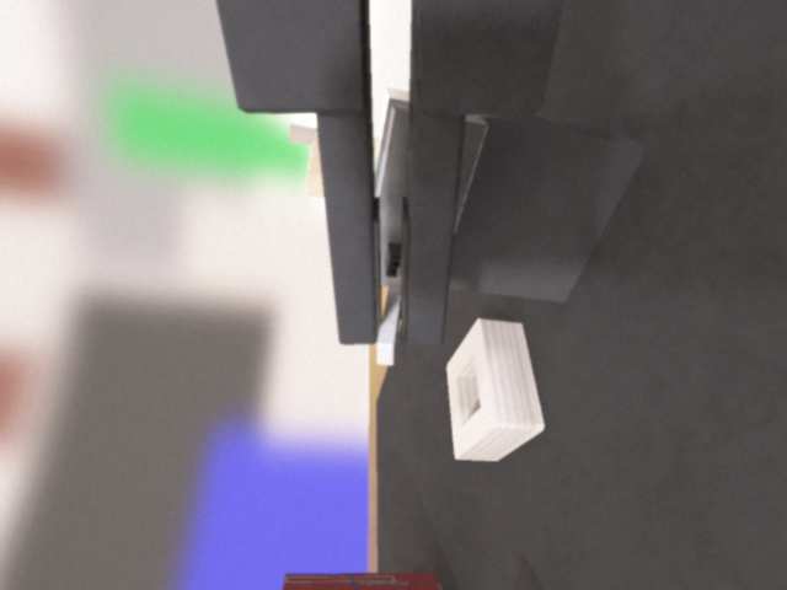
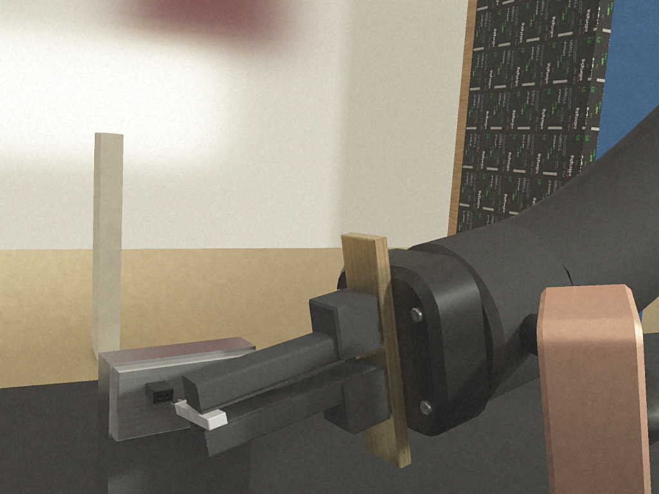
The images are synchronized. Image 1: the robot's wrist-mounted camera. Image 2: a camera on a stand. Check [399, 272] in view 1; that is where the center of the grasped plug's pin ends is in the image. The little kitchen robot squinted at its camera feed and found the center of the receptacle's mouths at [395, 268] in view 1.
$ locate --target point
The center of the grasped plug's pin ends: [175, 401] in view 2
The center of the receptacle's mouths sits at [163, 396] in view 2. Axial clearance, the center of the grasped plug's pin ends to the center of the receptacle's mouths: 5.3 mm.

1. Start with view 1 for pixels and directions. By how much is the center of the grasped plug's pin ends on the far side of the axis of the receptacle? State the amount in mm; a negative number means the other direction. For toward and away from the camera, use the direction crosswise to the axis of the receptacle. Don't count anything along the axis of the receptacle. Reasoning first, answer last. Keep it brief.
View 1: tip at [399, 272], receptacle at [395, 268]
View 2: tip at [175, 401], receptacle at [163, 396]
Let g be the gap along the axis, d the offset away from view 1's camera, and s the offset to the right in view 1
s ≈ 1.1 mm
In view 1 it looks 1.3 mm out along the axis: 0.54 g + 0.84 d - 0.01 s = 1.3
In view 2 it looks 4.2 mm out along the axis: 0.49 g - 0.38 d + 0.79 s = 4.2
Solving: g = 5.3 mm, d = -1.9 mm
=> -1.9
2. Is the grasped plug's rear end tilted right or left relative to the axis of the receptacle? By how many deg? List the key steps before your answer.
Tip at [399, 272]
30 mm back along its center line: [387, 341]
If it were straight, that would be at [409, 344]
The difference has a component of 21.5 px left
At about 4.38 px/mm, that's 21.5 / 4.38 = 4.9 mm
Its rear end leans asin(4.9 / 30) = 9° that way, so its tip points right
=> 9° left
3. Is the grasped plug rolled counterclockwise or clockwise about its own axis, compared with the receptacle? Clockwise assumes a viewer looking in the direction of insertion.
counterclockwise
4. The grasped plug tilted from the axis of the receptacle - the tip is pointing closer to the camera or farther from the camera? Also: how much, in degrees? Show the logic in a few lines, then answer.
If it were straight, the grasped plug would be seen about 34° from end-on
It's seen about 32° from end-on
Its rear end leans 34 - 32 = 2° closer to the camera, so its tip points farther from the camera
=> 2° farther
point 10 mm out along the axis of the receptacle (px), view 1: [397, 287]
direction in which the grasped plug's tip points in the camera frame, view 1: [0.09, -0.58, 0.81]
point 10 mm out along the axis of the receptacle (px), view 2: [174, 406]
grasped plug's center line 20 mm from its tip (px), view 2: [198, 412]
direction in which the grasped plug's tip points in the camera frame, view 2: [-0.56, 0.02, 0.83]
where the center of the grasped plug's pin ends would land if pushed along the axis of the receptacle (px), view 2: [169, 396]
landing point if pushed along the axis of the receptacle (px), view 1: [398, 262]
